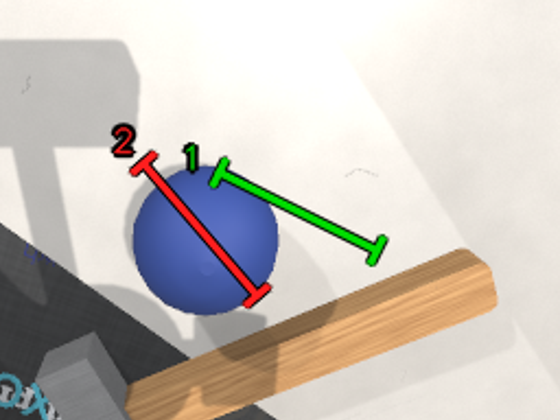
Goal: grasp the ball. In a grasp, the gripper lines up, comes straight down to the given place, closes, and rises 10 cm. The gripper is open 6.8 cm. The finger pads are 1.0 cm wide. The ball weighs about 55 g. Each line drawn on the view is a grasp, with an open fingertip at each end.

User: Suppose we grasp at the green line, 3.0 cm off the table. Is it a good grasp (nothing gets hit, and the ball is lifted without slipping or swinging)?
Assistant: No
